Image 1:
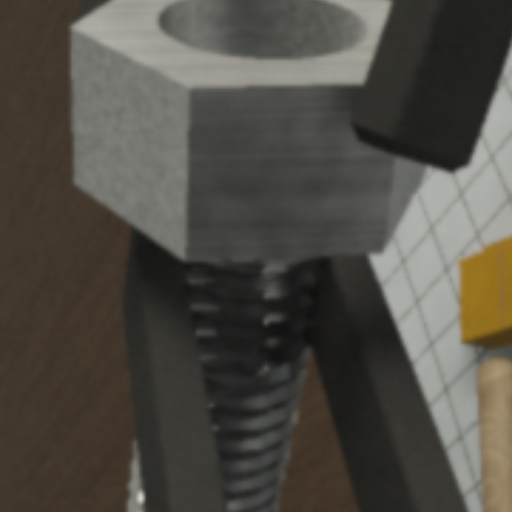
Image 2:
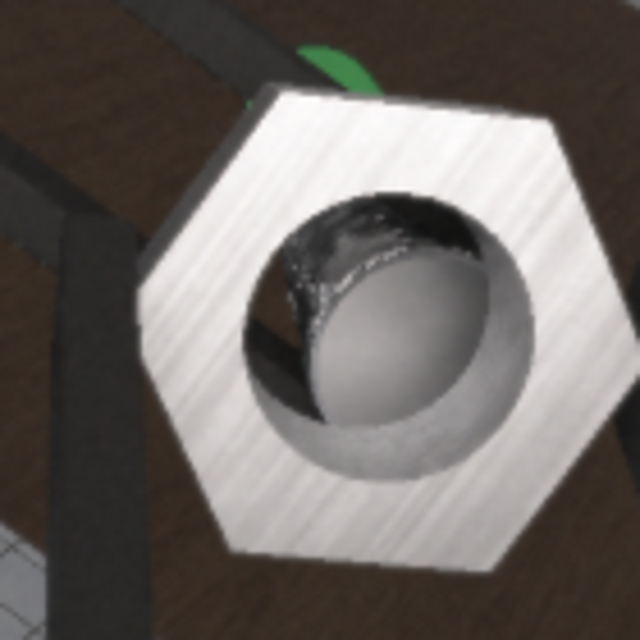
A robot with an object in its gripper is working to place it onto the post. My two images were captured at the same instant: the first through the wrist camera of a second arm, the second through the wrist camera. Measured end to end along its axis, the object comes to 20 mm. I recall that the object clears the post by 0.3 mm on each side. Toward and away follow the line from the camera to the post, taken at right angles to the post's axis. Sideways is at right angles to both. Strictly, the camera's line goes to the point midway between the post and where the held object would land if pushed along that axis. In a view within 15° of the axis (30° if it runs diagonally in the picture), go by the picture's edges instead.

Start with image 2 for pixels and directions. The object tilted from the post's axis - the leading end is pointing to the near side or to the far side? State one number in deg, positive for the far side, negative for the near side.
+4.2
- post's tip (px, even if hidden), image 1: (251, 195)
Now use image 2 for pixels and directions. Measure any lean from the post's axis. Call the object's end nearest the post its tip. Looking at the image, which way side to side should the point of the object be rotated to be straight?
Right
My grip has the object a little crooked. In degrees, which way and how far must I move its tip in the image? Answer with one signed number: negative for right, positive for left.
-3.5°
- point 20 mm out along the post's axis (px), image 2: (455, 428)
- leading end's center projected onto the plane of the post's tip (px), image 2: (353, 281)
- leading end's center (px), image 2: (360, 300)
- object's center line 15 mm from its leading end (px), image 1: (261, 65)
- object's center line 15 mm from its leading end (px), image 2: (381, 328)
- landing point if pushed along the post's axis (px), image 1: (247, 233)
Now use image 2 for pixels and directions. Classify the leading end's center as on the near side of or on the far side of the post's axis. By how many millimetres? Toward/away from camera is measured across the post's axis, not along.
11 mm to the near side
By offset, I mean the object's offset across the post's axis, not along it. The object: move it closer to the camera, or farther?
Farther
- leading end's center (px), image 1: (255, 179)
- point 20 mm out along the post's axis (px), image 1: (270, 55)
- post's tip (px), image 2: (427, 364)
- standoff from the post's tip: 7 mm
